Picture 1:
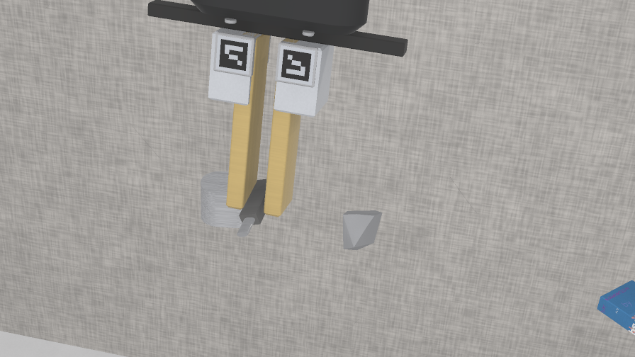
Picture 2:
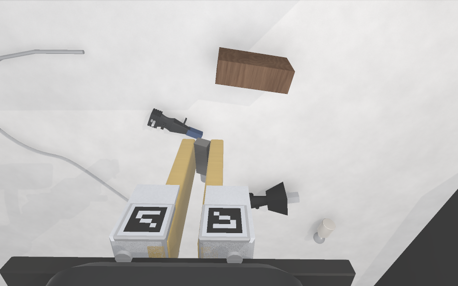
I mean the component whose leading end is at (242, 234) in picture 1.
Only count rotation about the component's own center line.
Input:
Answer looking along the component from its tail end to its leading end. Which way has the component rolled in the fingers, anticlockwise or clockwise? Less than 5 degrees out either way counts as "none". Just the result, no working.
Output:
Clockwise
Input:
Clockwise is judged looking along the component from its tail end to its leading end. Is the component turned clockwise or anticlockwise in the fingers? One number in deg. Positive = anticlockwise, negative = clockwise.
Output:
-21
